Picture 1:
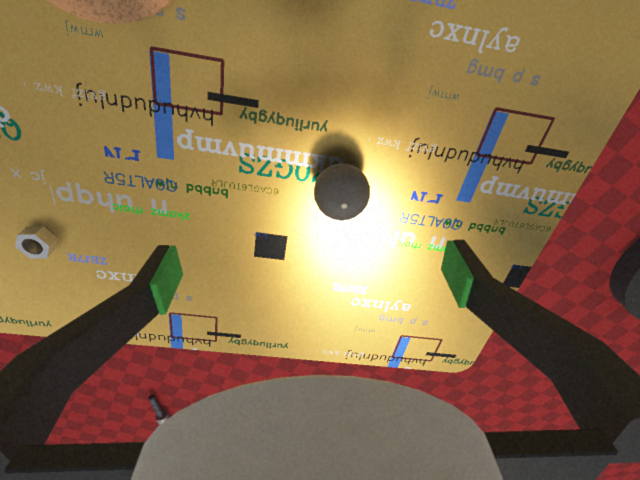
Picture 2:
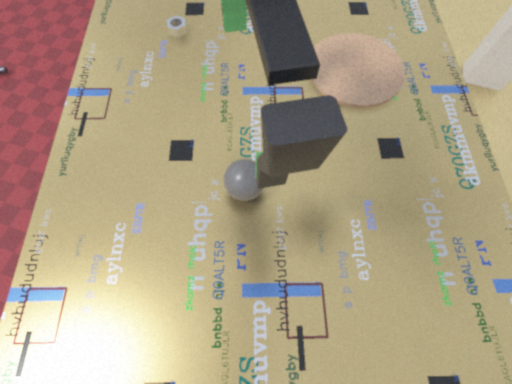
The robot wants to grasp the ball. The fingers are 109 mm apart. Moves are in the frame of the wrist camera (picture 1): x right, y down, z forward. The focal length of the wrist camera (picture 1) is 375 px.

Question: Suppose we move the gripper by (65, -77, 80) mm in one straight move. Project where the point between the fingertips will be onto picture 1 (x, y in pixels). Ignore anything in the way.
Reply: (418, 128)

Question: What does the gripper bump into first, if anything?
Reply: The table

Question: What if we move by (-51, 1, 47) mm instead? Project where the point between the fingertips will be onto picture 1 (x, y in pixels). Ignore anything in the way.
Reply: (219, 256)

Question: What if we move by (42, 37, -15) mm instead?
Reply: (423, 357)
